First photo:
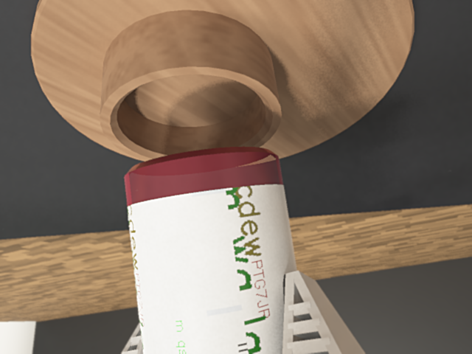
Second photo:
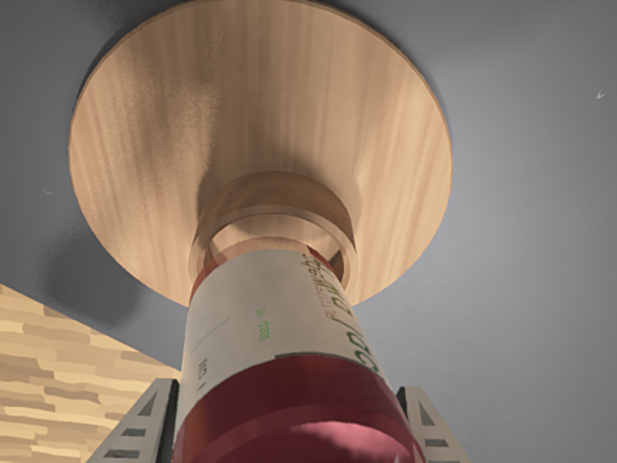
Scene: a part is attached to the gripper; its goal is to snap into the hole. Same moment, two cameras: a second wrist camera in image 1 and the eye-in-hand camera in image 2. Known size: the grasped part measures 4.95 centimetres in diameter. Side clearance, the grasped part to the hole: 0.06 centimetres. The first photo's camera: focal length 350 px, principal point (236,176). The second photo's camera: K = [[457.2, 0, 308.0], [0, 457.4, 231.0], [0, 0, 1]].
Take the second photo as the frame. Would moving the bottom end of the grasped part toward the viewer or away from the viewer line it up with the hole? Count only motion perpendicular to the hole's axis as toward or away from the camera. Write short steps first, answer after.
The second photo: leading end at (266,302), hole at (274,274)
The first photo: leading end at (202,163), hole at (194,127)
Let g be the gap along the axis, d the offset away from the second photo's camera, and s the offset to the right in the second photo
s ≈ -2.1 mm
In the second photo it looks 9.2 mm out along the axis: 0.69 g + 0.72 d + 0.01 s = 9.2
In the first photo it looks 11.6 mm out along the axis: 0.85 g - 0.41 d + 0.34 s = 11.6
Solving: g = 14.1 mm, d = -0.7 mm
Answer: away
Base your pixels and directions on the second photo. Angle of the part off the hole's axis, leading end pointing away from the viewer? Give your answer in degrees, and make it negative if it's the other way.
16
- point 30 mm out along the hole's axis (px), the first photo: (199,210)
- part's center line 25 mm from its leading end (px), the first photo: (213,239)
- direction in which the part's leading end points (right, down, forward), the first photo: [-0.14, -0.98, 0.11]
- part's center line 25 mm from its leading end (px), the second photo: (274,348)
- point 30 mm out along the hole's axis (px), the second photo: (270,342)
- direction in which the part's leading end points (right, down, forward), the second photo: [-0.18, -0.39, 0.90]
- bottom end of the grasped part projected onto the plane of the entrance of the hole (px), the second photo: (268,272)
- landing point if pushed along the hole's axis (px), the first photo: (200,126)
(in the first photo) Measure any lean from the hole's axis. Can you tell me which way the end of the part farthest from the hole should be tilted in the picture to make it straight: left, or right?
Left
